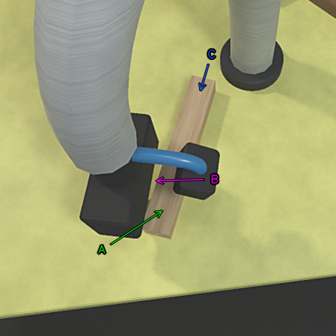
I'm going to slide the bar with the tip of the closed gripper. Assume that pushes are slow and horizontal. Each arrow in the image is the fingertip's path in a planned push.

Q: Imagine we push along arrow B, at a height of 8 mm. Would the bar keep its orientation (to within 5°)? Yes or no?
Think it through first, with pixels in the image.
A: The push goes from [203, 179] to [156, 180].
In the image, it goes mostly left.
The center of mass is at [181, 153].
The push's line passes below the center of mass.
Pushing left, below the center of mass, turns it clockwise.
Answer: No
